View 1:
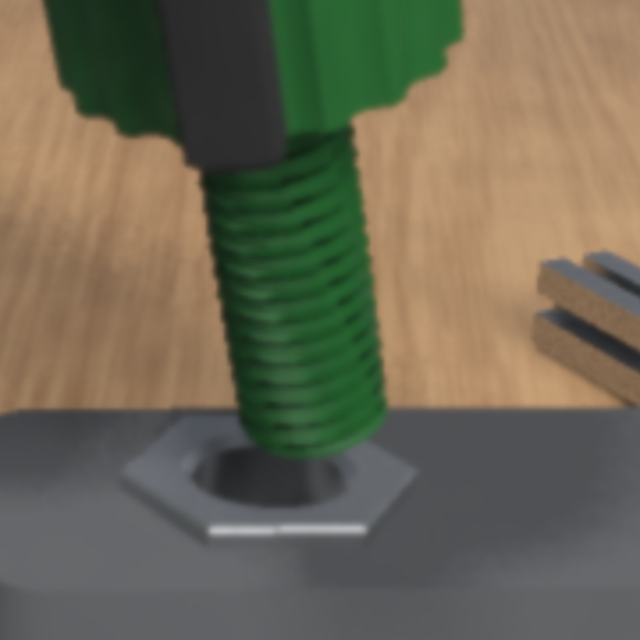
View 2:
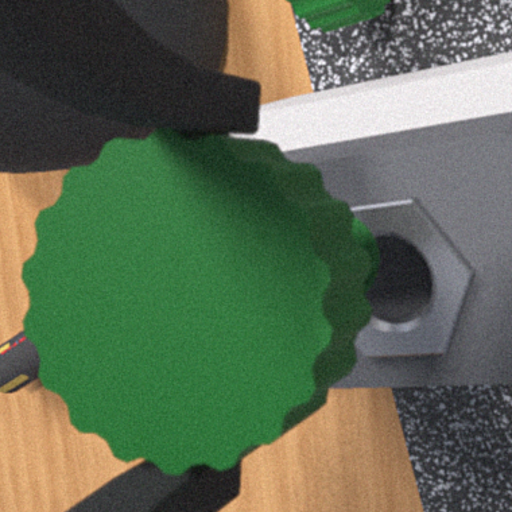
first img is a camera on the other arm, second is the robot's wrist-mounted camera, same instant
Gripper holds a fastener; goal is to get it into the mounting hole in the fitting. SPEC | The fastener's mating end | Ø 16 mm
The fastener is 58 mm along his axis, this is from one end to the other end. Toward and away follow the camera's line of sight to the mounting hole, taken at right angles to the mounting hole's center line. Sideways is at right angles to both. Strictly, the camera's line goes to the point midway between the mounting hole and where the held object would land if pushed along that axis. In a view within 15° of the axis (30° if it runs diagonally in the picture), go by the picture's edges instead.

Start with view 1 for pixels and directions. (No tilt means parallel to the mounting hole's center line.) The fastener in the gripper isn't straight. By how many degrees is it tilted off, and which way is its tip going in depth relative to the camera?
12°, tip away from the camera
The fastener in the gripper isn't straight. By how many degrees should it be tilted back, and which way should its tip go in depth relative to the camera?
12°, tip toward the camera
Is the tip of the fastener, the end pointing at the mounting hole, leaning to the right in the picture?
Yes
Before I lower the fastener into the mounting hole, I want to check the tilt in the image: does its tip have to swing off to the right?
No
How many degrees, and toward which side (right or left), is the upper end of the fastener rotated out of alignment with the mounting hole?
10° to the left
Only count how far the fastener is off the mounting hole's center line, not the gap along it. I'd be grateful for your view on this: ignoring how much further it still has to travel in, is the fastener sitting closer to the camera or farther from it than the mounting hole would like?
closer
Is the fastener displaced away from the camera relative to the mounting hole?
No
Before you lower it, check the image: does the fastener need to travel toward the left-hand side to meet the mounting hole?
Yes
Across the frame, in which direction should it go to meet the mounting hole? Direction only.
left
